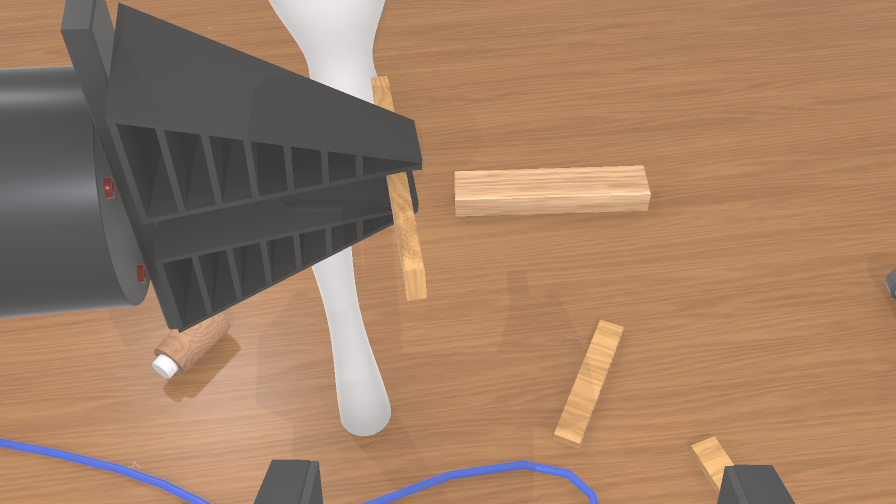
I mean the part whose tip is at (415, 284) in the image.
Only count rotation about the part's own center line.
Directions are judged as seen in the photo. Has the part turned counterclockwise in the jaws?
Yes

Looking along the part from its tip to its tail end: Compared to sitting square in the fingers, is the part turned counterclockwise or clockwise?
Counterclockwise

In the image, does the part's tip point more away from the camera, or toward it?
Toward

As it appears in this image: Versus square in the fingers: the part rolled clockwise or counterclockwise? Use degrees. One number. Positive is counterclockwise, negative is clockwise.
6
